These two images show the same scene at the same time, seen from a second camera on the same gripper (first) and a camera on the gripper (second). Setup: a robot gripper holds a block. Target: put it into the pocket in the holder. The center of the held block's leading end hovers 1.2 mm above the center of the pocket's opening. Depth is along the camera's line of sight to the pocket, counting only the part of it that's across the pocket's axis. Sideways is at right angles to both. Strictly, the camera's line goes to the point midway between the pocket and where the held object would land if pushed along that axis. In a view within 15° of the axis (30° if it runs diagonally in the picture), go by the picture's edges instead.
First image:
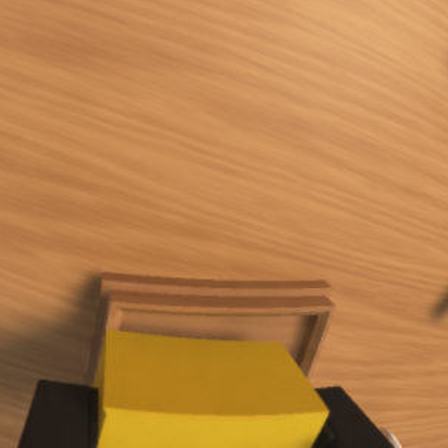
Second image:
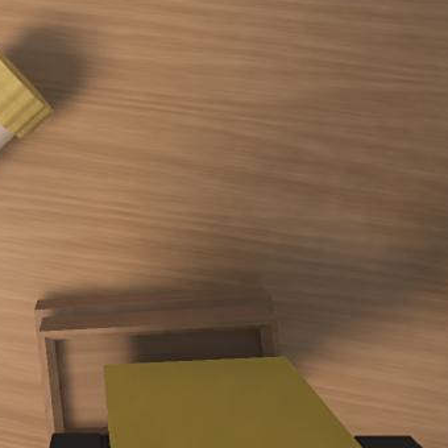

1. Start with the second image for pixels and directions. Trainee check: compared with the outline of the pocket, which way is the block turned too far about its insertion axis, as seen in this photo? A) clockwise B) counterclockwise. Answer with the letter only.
A

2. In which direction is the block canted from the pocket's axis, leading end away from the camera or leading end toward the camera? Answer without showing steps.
Toward

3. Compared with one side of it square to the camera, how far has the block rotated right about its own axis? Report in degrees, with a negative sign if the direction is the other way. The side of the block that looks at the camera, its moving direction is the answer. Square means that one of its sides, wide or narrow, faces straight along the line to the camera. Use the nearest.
+17
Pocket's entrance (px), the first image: (217, 365)
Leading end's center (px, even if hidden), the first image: (187, 367)
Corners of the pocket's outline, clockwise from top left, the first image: (123, 315), (321, 317), (291, 399), (104, 401)
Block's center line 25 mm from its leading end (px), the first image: (206, 438)
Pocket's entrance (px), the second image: (161, 391)
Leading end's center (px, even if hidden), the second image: (194, 394)
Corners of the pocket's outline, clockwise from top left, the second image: (53, 344), (263, 333), (275, 441), (64, 447)
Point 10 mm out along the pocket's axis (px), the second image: (170, 428)
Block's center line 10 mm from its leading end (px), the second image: (211, 434)
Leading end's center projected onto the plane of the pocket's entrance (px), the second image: (193, 390)
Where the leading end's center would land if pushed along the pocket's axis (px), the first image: (187, 365)

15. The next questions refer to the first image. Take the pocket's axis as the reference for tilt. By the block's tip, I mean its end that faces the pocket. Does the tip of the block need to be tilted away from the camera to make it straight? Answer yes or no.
no
